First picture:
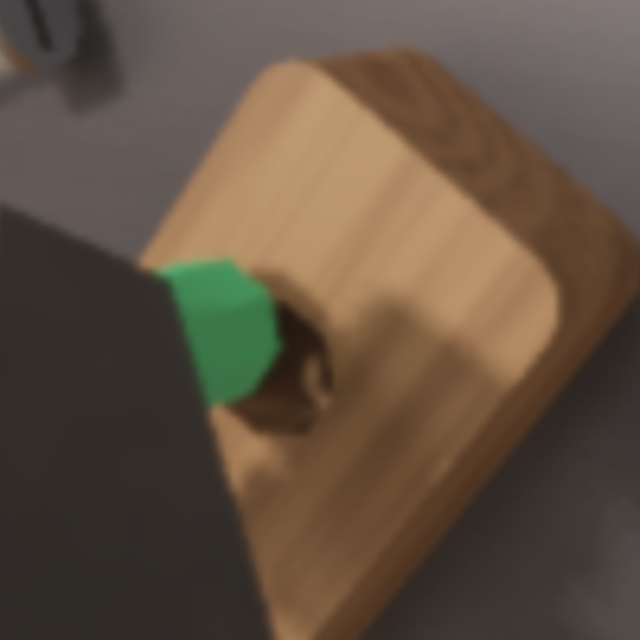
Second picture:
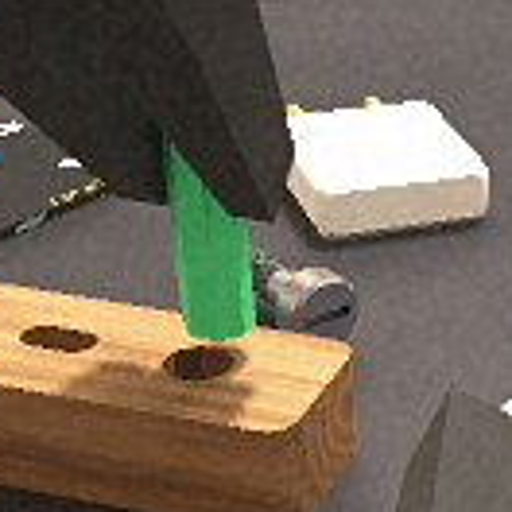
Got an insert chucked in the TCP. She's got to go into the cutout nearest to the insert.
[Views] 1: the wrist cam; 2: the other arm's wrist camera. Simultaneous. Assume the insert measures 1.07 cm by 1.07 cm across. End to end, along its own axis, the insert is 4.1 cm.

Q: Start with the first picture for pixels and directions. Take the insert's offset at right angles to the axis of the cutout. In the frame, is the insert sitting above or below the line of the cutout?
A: Above
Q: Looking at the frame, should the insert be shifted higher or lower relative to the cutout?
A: Lower
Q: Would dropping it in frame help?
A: Yes
